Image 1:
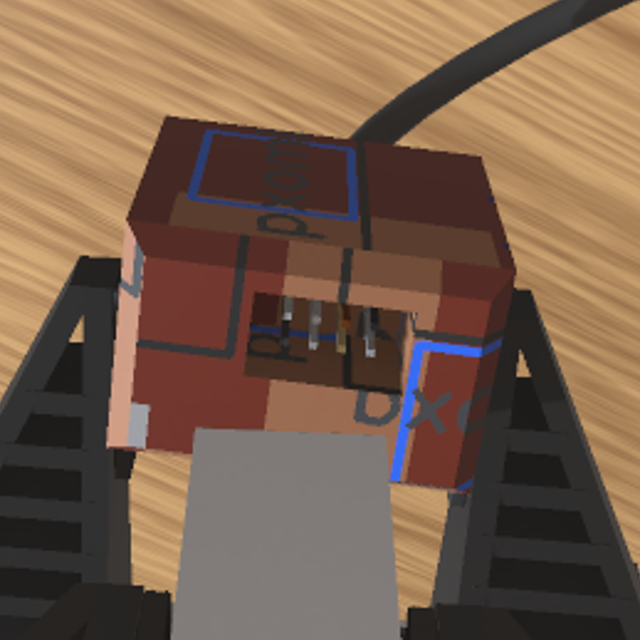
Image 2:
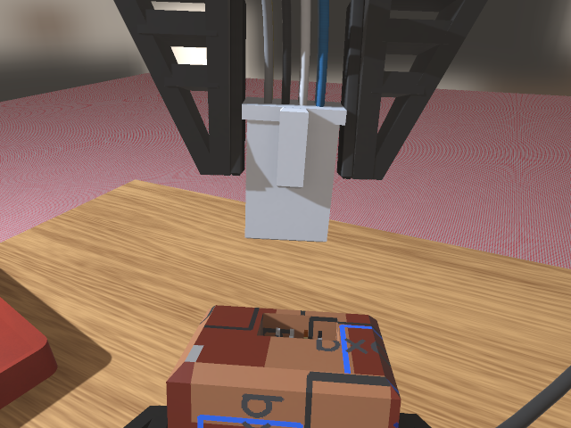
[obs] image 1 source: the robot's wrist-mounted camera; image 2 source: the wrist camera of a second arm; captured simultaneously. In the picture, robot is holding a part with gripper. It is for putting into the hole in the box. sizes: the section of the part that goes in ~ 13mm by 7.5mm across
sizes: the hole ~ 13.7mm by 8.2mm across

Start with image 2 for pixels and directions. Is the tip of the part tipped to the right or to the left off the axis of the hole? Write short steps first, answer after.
Tip at (285, 230)
20 mm back along its center line: (293, 109)
If it were straight, that would be at (289, 107)
The difference has a component of 4.2 px to the right
At about 6.58 px/mm, that's 4.2 / 6.58 = 0.6 mm
Its tail end leans asin(0.6 / 20) = 2° that way, so its tip points to the left
Answer: left
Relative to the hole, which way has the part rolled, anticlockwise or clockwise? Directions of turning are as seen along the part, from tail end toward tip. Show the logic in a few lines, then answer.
Across its tip, its midline runs from (246, 228) to (324, 232)
Matched to the hole, that would run from (247, 227) to (324, 234)
So it's rolled about 5° anticlockwise
Answer: anticlockwise
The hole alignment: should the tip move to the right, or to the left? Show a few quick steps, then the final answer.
Tip at (285, 230), hole at (299, 326)
Gap along the axis ≈ 16.9 mm
Pushed straight in, it lands at (282, 322)
Its miss has a component of 16.4 px to the left
Scale that way ≈ 5.69 px/mm
Offset = 16.4 / 5.69 = 2.9 mm
Answer: right
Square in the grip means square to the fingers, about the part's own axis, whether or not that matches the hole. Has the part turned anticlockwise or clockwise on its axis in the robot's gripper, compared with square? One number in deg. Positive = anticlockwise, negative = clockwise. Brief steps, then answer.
Across its tip, its midline runs from (246, 228) to (324, 232)
Square in the fingers, that would run from (246, 228) to (324, 232)
So it's rolled about 0°
Answer: 0
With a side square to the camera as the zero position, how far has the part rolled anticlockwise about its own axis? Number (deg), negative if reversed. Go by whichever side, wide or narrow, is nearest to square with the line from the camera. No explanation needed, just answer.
+2
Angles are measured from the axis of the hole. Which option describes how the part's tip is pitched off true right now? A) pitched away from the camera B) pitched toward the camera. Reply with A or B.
A
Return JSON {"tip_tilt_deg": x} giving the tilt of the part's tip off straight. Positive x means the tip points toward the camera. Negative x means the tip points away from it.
{"tip_tilt_deg": -11}
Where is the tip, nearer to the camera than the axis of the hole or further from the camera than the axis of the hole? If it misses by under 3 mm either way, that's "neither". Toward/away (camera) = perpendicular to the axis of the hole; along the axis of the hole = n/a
neither
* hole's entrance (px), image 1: (329, 344)
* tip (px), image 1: (288, 466)
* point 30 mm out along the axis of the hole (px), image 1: (328, 631)
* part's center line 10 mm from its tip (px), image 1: (285, 598)
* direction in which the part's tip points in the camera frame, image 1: [0.02, -0.48, 0.88]
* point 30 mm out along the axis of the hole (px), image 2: (306, 152)
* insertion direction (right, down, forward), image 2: [-0.03, 0.97, 0.22]
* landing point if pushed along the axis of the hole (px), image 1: (296, 332)
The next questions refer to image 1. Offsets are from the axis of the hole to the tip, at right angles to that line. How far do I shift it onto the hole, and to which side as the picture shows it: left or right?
2.8 mm to the right
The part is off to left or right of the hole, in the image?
Left
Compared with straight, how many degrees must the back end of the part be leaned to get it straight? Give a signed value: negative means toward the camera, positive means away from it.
-11°
